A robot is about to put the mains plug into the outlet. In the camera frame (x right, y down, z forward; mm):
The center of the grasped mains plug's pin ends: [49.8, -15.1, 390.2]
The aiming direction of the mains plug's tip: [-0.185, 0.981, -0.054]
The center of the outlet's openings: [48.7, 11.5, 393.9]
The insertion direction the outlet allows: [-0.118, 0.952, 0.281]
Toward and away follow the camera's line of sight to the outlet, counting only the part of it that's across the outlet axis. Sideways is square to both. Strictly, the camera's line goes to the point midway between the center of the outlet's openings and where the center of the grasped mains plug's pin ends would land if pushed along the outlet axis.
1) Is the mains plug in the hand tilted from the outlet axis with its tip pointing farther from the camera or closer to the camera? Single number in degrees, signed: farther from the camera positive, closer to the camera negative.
-19.7
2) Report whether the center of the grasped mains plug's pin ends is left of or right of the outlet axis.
left
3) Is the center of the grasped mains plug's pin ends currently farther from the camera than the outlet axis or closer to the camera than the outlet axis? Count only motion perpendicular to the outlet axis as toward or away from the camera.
farther
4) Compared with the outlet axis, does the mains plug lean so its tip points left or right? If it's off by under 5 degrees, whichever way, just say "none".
none
